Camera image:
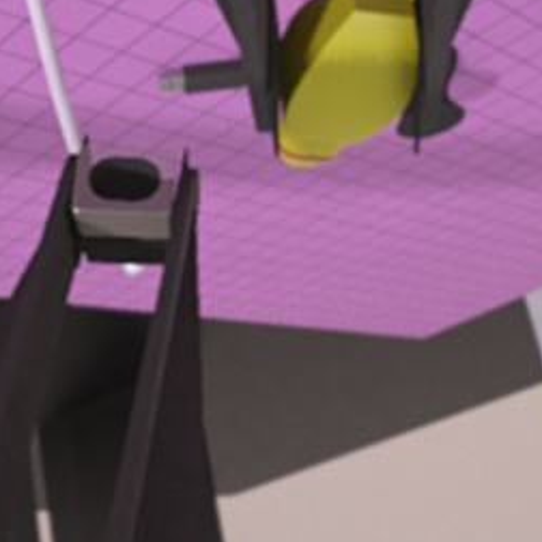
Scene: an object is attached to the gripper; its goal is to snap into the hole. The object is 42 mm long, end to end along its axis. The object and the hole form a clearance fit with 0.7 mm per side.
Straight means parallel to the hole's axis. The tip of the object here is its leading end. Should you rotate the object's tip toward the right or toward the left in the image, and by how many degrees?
Toward the right, 11°

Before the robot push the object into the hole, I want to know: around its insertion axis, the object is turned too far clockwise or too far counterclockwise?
Too far counterclockwise

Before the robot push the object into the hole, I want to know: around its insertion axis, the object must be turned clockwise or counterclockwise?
Clockwise

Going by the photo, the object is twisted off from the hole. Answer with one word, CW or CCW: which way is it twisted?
CCW

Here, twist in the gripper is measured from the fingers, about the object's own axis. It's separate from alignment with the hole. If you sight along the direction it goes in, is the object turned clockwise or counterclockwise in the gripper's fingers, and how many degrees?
Counterclockwise, 6 degrees

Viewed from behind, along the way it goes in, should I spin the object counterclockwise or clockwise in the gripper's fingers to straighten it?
clockwise

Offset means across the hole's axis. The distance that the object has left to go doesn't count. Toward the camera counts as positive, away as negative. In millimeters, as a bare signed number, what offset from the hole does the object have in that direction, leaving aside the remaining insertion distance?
5.8

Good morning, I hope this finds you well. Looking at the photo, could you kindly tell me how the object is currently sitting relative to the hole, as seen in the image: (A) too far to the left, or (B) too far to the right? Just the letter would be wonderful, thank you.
B

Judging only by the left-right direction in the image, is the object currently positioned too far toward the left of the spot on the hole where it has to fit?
No
